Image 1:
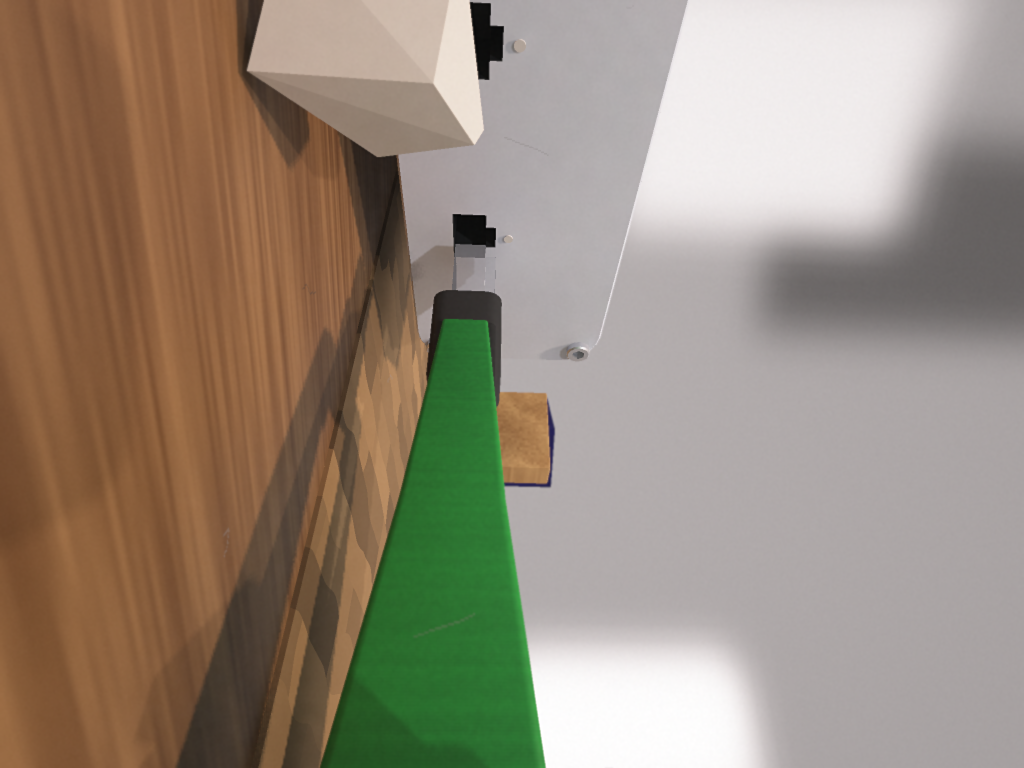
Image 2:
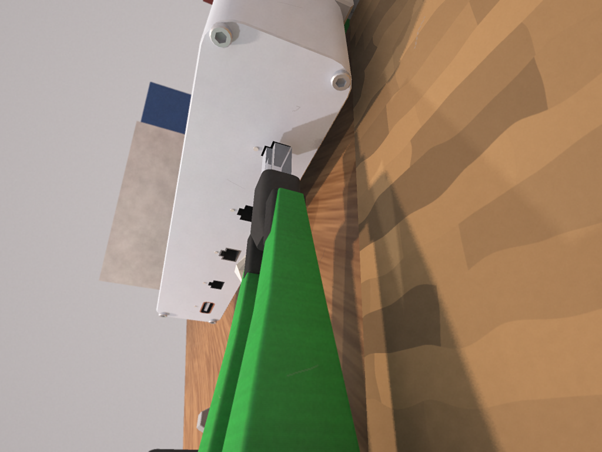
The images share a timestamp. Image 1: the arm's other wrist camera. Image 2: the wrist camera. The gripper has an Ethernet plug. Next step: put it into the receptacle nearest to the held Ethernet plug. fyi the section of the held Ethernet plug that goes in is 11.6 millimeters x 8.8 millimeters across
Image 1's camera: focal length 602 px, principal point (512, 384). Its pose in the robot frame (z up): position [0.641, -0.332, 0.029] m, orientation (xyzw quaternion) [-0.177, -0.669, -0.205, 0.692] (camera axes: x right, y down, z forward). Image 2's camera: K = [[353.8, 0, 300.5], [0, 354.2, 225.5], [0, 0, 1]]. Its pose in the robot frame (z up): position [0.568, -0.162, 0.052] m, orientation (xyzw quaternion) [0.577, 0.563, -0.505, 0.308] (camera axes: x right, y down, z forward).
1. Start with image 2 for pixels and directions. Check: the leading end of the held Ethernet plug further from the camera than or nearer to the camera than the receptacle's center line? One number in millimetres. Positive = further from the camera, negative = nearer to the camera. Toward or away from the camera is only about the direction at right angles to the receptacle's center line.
-3.9
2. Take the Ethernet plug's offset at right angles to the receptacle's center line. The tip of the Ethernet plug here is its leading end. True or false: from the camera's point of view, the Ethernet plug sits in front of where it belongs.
True
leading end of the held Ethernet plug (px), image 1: (470, 263)
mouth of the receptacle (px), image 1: (469, 236)
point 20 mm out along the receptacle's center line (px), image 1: (465, 302)
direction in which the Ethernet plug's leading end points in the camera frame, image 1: [0.00, -0.81, 0.58]
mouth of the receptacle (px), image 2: (276, 154)
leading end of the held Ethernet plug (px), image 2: (278, 155)
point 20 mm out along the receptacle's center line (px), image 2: (274, 192)
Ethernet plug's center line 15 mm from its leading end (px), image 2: (277, 184)
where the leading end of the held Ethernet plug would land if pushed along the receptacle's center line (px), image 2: (279, 147)
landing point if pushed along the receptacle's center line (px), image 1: (471, 250)
